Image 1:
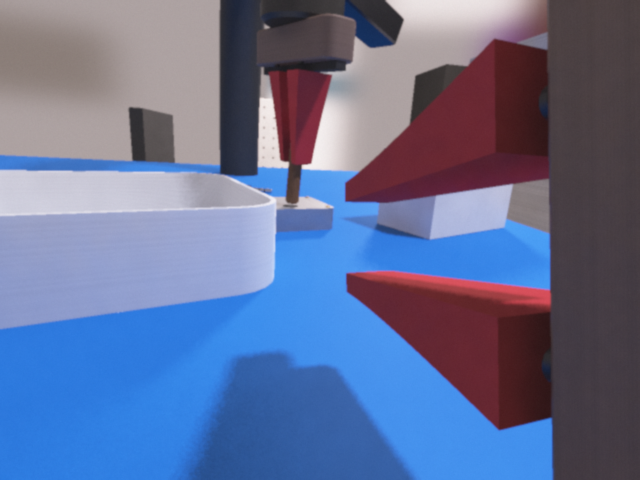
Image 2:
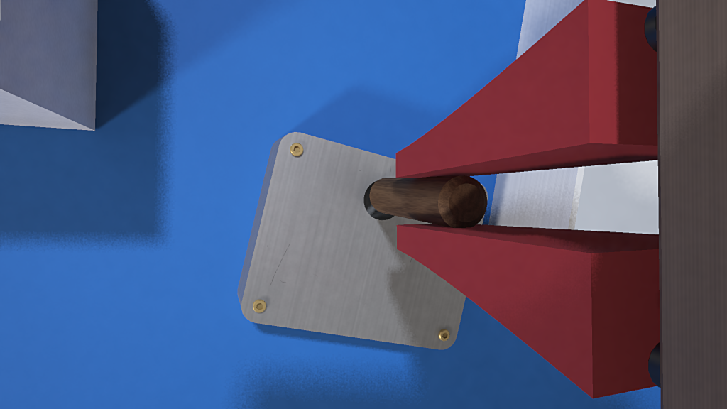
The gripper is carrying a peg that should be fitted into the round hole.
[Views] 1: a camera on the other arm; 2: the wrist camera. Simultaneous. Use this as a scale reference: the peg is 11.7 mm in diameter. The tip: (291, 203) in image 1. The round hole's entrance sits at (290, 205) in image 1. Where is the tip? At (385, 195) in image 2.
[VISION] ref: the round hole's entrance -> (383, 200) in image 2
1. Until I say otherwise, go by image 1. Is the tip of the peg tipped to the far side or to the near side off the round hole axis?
Near side
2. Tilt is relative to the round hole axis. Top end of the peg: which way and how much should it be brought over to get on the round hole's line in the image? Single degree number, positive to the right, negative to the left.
-3°
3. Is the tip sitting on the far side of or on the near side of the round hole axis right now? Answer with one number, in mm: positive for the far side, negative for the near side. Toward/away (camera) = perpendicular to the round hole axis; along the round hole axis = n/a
-1
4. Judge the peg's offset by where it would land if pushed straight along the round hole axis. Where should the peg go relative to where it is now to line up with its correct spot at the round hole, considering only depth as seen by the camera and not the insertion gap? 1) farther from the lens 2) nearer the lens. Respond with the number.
1
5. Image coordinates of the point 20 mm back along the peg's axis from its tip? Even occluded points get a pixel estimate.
(293, 180)
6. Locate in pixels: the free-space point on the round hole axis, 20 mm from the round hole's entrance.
(291, 183)
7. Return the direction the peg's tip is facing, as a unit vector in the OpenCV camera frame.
[-0.11, 0.97, 0.23]
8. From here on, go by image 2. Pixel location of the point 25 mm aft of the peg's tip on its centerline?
(412, 197)
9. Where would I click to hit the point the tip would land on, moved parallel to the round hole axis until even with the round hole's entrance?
(382, 195)
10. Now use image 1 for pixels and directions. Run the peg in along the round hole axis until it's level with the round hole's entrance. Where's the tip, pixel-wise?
(291, 206)
